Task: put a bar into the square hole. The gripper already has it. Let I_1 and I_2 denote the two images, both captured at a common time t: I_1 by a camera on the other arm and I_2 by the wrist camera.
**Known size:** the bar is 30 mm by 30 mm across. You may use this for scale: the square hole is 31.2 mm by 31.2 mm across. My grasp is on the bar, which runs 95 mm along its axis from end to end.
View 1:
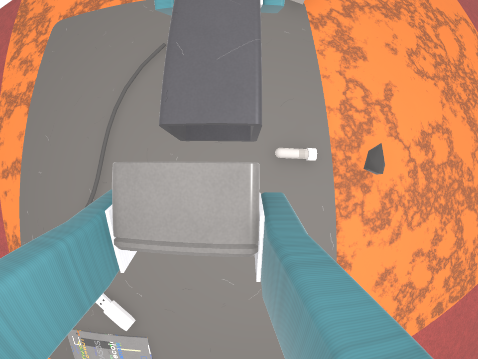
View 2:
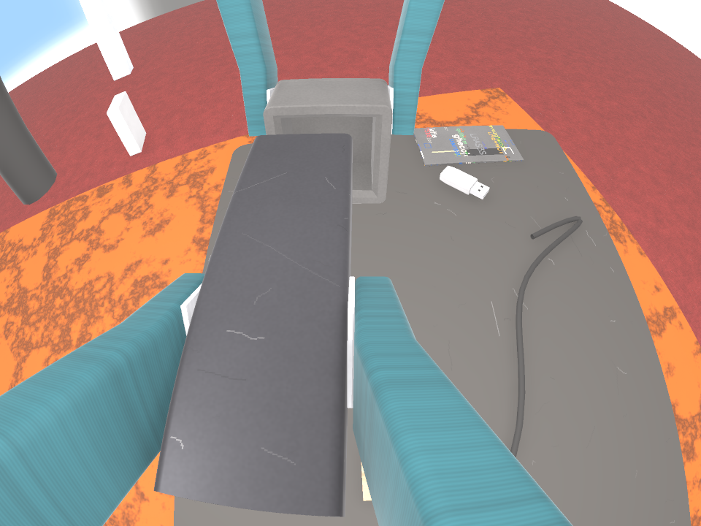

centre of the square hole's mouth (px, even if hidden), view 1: (194, 166)
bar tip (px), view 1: (214, 133)
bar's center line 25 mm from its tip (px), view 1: (216, 66)
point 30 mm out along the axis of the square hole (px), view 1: (197, 83)
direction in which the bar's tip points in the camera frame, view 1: [-0.02, 1.00, -0.01]
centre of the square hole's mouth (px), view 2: (329, 158)
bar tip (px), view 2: (305, 173)
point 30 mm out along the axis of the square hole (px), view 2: (323, 217)
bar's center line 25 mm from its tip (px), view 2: (296, 228)
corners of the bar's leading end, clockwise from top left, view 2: (253, 135), (352, 133), (352, 208), (267, 208)
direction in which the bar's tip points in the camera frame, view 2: [0.02, -0.77, 0.64]
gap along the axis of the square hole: 11.0 mm
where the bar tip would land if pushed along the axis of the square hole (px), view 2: (309, 155)
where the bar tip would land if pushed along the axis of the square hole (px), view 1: (213, 166)
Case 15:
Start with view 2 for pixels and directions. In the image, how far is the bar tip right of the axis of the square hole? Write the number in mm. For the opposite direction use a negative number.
-7.0
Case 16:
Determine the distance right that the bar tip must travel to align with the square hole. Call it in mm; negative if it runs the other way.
7.0
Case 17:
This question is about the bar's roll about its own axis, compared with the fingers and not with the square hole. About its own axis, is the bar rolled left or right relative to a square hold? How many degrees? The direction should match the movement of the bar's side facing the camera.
0°
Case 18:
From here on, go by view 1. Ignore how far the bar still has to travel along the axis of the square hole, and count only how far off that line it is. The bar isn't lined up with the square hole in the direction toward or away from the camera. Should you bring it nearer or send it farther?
Farther
